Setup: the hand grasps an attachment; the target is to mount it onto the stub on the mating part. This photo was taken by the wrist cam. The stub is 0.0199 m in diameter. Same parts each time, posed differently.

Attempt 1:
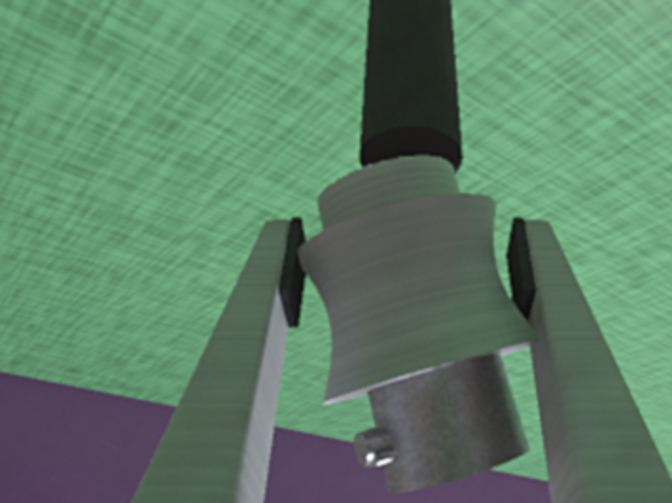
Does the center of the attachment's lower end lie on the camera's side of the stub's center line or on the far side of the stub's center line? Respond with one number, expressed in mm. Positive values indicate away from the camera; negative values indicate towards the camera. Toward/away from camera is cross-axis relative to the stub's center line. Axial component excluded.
-0.6

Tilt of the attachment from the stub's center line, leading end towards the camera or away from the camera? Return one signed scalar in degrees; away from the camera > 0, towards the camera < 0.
-15

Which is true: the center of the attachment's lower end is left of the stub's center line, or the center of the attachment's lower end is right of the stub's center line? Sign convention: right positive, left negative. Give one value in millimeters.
-4.7

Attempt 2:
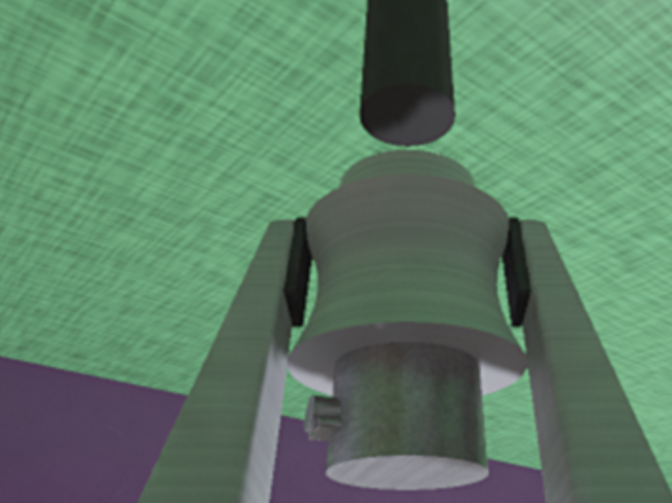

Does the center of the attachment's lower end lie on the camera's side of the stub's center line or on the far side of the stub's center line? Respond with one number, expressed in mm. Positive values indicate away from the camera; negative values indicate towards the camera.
0.0

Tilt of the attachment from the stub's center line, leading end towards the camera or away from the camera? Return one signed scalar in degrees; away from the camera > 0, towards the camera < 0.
0

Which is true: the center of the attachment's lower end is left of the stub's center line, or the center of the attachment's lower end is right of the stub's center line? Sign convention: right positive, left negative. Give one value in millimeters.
0.0

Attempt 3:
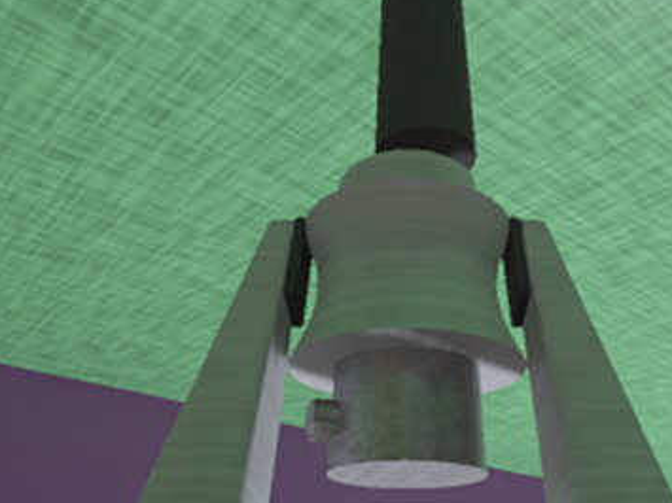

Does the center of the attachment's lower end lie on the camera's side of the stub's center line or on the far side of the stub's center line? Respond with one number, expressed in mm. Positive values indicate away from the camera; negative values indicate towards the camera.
-0.4

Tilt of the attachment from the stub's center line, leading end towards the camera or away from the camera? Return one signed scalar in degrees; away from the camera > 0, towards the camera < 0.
-1

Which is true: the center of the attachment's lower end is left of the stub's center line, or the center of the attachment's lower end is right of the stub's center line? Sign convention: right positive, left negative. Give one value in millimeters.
-3.5

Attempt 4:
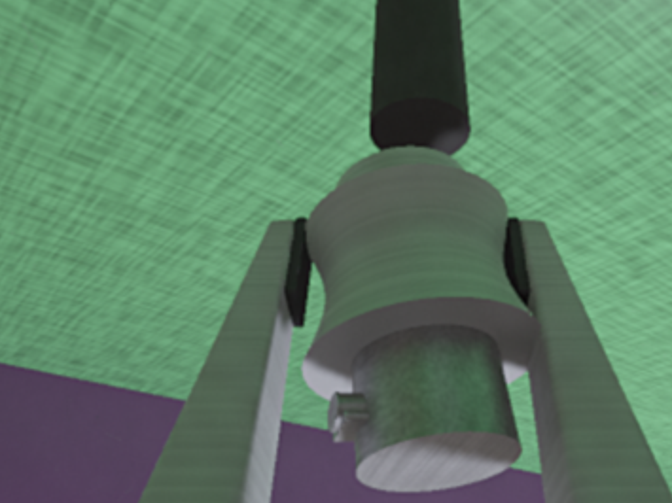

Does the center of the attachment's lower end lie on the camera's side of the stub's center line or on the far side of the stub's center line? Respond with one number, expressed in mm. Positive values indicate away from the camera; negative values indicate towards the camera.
4.1

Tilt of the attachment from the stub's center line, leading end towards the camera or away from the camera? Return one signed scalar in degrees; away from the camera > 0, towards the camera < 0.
6

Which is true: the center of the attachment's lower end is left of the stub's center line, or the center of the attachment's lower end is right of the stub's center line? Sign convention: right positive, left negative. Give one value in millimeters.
-3.4

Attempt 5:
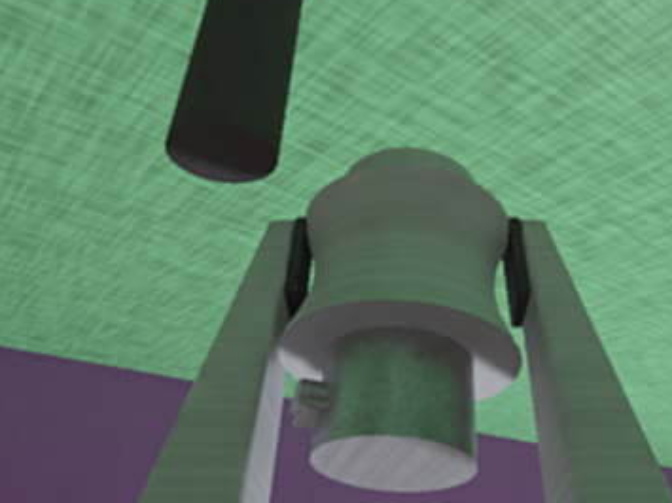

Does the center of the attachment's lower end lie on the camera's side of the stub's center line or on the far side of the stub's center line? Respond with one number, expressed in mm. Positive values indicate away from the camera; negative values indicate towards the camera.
2.6

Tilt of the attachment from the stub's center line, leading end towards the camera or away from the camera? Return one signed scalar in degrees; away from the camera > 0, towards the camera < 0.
8

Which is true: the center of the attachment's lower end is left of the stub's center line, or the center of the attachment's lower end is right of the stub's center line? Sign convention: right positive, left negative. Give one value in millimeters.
34.3

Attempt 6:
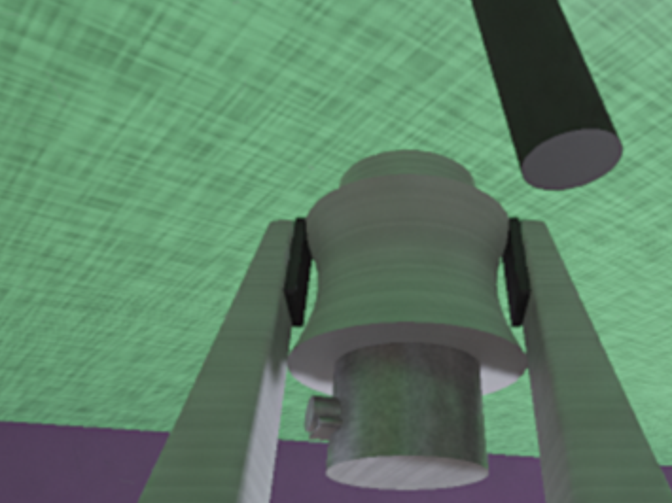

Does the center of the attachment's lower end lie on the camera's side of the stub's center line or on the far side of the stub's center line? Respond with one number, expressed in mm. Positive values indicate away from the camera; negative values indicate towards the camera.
-8.0

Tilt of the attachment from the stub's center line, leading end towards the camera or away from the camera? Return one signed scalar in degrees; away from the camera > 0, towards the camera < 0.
2

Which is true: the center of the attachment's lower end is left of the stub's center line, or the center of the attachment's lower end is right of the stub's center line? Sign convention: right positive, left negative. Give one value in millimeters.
-31.3

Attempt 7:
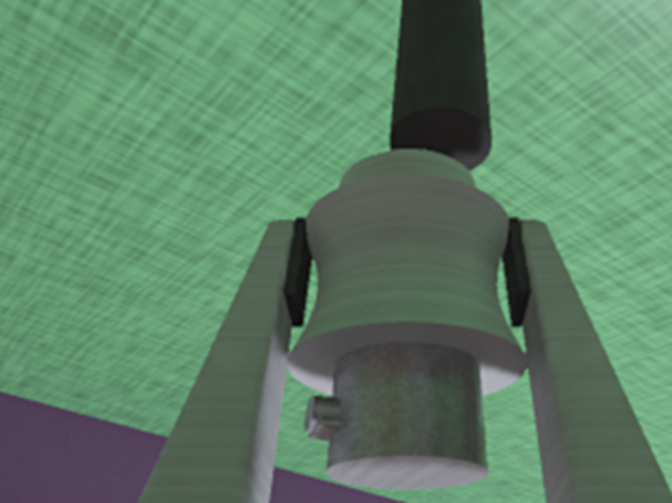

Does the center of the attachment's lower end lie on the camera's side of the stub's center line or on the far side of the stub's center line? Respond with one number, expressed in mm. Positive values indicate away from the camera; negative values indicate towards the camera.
3.4

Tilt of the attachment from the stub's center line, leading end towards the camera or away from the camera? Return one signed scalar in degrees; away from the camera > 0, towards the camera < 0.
-4

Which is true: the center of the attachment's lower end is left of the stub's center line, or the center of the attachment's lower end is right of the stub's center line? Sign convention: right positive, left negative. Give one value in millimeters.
-6.0

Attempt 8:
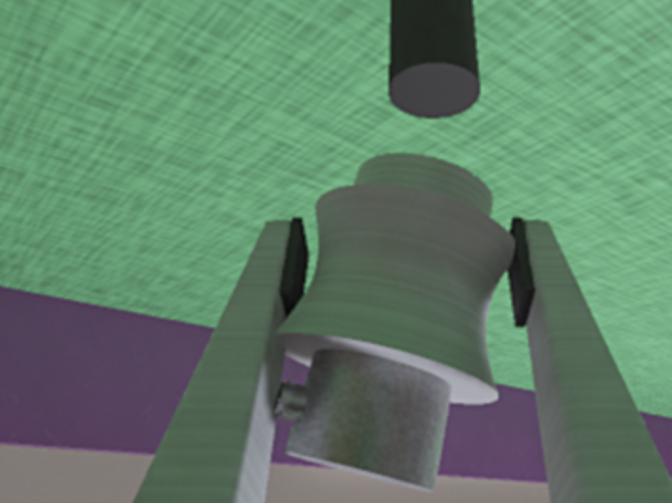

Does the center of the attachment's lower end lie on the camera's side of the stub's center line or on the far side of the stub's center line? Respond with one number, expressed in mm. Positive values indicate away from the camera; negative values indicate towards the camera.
-4.7

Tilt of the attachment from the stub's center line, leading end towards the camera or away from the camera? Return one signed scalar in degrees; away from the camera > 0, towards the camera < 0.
-1

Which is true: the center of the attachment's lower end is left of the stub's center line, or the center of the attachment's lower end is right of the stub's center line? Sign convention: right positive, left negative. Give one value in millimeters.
-2.4
